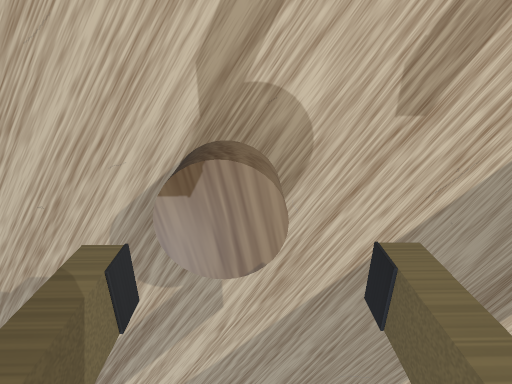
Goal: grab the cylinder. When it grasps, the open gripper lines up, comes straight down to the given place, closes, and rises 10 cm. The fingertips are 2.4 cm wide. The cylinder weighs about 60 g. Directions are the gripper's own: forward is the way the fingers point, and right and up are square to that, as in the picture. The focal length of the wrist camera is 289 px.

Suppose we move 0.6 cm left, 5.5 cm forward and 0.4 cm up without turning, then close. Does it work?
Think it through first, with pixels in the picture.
Open fingertips: (162, 197) and (318, 196)
Their height above the table: 1.3 cm
Way in: clear.
The fingers overlap it by 2.3 cm from their tips.
Width at the pads: 6.0 cm
Once gripped, the pads press on it head-on.
Weight: about 60 g
Center of mass: (224, 207), 0.4 cm horizontally from the middle of where it's gripped
The pads can hold that.
Answer: Yes

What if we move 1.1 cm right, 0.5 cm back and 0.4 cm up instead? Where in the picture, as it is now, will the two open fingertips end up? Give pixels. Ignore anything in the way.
(160, 273) and (408, 271)

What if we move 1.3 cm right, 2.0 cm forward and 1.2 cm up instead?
(182, 215) and (387, 213)

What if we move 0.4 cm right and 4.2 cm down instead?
(160, 359) and (361, 356)

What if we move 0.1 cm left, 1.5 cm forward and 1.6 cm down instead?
(151, 281) and (346, 279)
